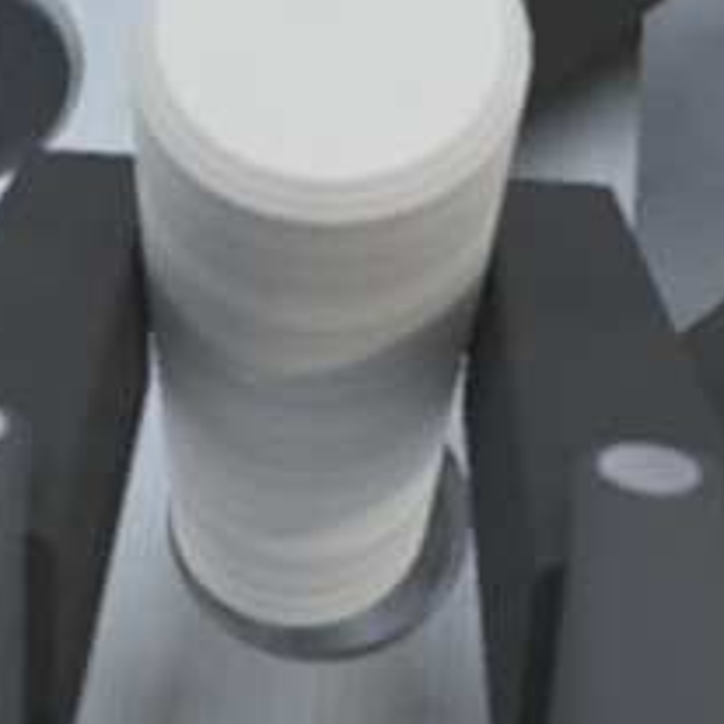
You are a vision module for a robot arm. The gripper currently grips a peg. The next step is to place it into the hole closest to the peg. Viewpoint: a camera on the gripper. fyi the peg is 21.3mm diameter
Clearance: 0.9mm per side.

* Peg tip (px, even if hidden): (298, 508)
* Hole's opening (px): (319, 514)
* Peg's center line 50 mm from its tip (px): (315, 246)
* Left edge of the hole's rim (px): (183, 503)
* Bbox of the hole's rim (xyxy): [182, 387, 455, 647]
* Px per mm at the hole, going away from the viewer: 11.3
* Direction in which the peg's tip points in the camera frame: [-0.03, 0.42, 0.91]
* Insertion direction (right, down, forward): [-0.03, 0.42, 0.91]
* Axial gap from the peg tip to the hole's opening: 1 mm
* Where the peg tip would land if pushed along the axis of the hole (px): (298, 514)
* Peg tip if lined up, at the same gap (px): (320, 509)
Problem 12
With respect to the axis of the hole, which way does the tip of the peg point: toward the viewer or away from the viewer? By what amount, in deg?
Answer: 0°
